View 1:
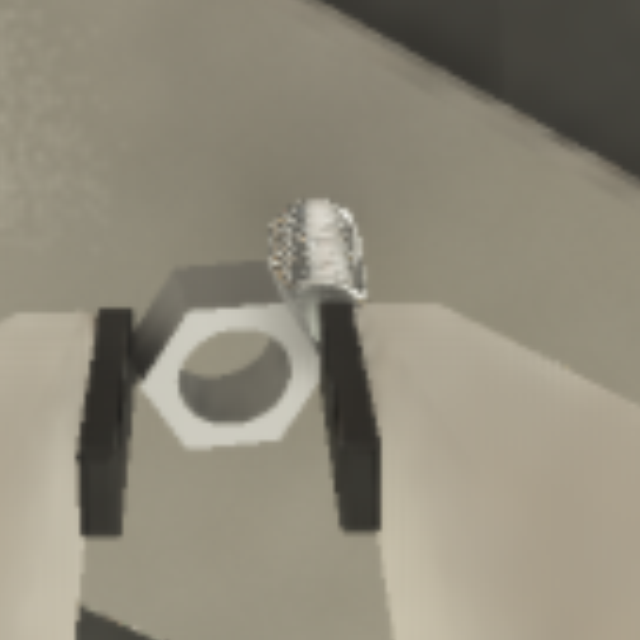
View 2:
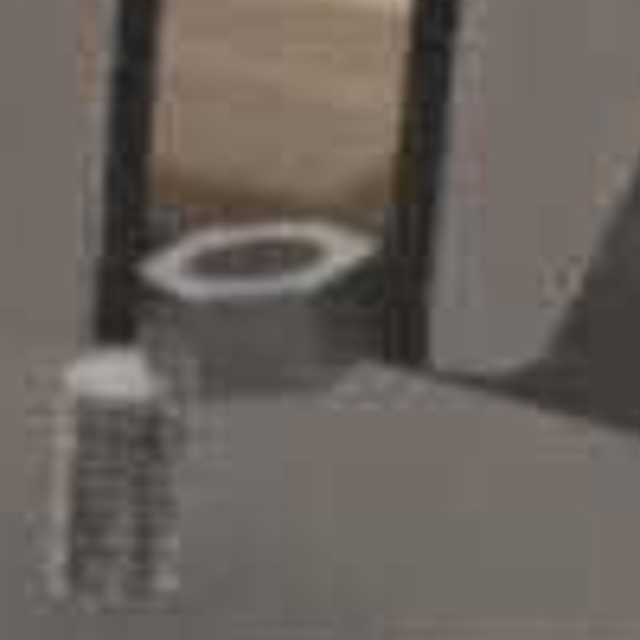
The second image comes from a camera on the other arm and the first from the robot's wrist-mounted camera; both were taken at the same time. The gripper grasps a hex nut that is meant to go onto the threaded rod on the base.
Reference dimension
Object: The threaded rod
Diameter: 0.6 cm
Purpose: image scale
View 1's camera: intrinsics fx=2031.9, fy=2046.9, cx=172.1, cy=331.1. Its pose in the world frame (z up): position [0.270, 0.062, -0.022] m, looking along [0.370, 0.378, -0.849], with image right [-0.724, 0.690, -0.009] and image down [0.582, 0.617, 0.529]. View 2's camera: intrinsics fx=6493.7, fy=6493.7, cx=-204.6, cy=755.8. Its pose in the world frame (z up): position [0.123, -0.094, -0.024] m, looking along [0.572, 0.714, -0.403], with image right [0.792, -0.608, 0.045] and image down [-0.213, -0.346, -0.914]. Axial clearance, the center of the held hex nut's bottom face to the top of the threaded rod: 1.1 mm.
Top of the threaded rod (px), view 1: (321, 322)
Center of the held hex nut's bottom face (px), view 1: (218, 329)
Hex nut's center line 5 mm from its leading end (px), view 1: (234, 376)
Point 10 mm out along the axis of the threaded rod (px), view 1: (330, 415)
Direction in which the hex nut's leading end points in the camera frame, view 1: [-0.17, -0.54, 0.82]
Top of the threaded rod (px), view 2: (127, 376)
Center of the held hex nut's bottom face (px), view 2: (266, 365)
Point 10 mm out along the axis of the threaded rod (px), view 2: (142, 168)
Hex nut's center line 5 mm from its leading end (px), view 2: (254, 261)
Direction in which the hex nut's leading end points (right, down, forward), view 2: [0.13, 0.92, 0.36]
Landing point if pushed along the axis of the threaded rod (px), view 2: (264, 387)
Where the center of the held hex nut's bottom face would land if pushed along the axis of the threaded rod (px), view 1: (218, 320)
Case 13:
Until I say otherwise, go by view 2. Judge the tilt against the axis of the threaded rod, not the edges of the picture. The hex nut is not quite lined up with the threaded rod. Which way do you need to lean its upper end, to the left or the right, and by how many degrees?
To the right, 10.1°
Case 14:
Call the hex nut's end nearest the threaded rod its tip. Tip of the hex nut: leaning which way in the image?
Right
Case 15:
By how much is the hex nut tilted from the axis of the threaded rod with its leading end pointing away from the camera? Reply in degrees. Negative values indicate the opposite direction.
-1.7
